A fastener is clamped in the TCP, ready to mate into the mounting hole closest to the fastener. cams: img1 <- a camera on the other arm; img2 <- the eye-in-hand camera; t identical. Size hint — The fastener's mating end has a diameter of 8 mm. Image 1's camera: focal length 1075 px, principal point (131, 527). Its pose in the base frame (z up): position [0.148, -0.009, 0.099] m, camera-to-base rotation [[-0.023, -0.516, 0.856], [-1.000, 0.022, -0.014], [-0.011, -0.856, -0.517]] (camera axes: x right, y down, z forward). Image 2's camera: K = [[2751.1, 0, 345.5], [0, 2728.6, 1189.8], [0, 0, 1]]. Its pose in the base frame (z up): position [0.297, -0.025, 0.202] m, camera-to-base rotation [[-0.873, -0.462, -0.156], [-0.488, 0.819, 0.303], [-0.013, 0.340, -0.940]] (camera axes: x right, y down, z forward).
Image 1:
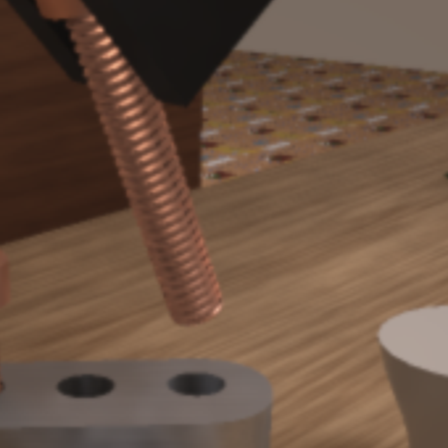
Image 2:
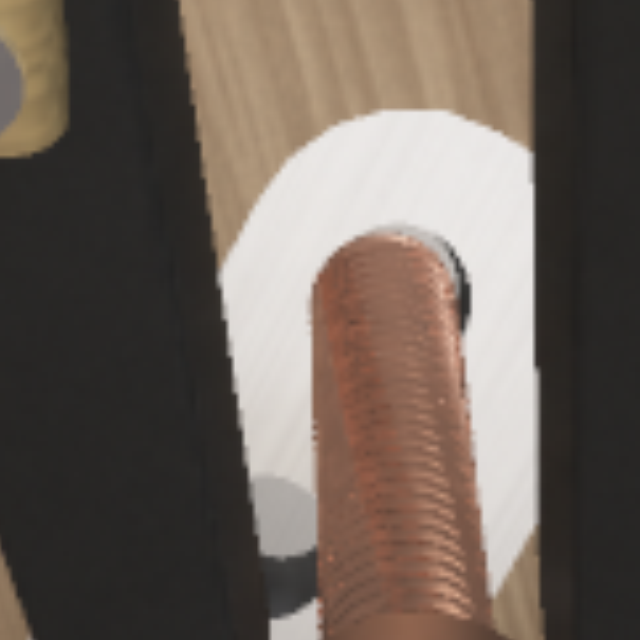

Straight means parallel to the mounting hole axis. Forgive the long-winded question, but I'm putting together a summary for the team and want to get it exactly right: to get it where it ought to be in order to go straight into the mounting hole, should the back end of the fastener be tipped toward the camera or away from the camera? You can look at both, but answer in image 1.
Away
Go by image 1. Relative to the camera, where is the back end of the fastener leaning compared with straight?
Toward the camera
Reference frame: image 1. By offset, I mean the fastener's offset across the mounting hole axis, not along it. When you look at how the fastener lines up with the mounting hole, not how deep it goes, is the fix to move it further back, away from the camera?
No
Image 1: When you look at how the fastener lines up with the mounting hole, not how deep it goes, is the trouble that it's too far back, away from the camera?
Yes
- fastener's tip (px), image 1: (197, 310)
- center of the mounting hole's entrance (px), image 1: (196, 383)
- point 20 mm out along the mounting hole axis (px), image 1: (199, 248)
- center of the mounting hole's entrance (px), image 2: (397, 301)
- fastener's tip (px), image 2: (383, 299)
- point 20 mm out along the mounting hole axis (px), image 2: (399, 314)
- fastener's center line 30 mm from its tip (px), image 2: (402, 571)
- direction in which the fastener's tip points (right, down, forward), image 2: [-0.02, -0.66, 0.75]
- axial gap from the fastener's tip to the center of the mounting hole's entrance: 10.9 mm
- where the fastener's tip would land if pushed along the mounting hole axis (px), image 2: (383, 293)
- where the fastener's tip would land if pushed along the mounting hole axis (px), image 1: (196, 381)
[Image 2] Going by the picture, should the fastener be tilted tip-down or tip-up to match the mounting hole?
tip-down
